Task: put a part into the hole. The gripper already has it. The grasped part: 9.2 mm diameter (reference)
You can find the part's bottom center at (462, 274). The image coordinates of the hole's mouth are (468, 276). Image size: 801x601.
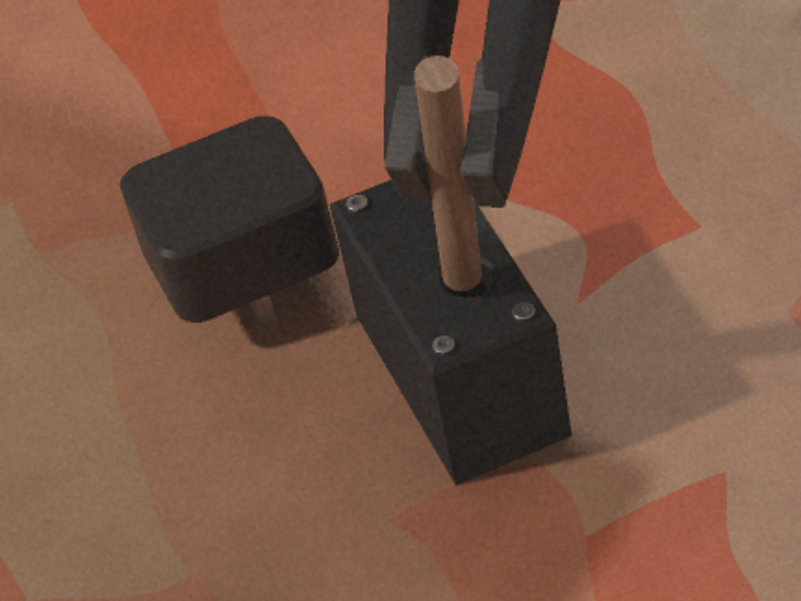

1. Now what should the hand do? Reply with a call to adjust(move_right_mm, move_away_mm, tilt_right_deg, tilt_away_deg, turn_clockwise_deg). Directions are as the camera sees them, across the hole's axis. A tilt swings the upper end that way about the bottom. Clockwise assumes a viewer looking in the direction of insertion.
adjust(1.3, 3.6, -2, 10, 0)
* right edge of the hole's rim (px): (491, 272)
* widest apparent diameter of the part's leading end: 39 px
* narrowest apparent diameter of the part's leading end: 33 px
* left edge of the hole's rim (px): (444, 280)
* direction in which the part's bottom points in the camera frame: [0.01, 0.46, 0.89]
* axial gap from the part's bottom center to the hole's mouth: 4.7 mm
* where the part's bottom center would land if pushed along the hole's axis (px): (464, 288)
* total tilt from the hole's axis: 9.8 deg
